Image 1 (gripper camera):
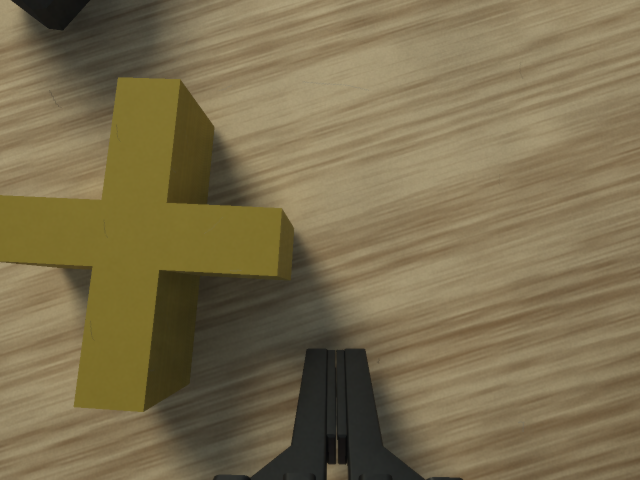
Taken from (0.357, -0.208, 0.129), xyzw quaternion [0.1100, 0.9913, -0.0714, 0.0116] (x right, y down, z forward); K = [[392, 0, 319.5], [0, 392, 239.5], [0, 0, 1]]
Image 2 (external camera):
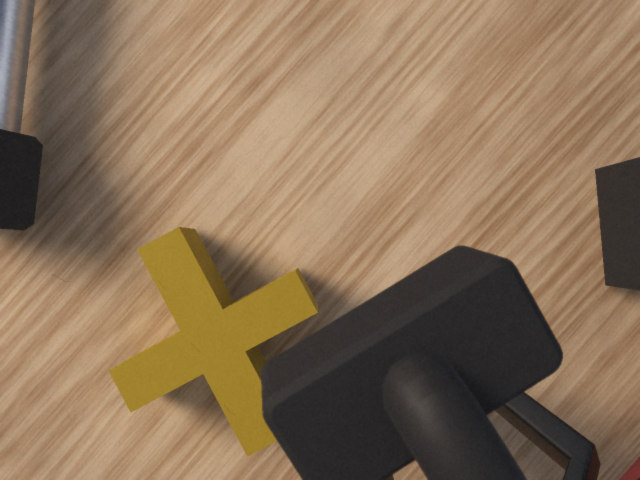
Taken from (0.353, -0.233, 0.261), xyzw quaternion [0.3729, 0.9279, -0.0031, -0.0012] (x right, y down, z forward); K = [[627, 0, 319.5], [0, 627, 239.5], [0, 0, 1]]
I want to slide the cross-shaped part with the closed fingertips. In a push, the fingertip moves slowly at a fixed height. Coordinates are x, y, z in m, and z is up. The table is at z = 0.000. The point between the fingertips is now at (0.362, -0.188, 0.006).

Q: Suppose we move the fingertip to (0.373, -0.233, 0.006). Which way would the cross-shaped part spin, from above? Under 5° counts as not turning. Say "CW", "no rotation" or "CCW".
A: CCW

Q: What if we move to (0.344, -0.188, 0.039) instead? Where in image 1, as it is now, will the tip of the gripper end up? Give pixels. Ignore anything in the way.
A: (414, 371)

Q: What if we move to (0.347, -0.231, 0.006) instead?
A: (351, 215)
